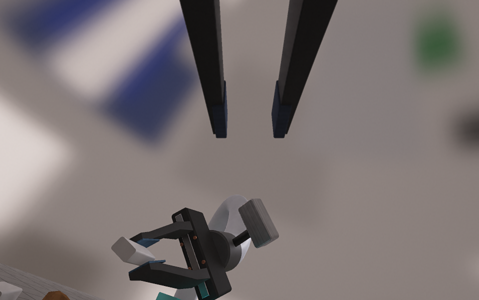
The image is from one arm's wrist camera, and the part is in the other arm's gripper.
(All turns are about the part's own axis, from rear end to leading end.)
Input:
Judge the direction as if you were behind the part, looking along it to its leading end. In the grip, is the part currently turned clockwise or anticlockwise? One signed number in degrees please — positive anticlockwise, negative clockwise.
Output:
-27
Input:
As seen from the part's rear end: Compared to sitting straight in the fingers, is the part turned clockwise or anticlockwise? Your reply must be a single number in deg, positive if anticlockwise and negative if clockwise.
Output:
-27
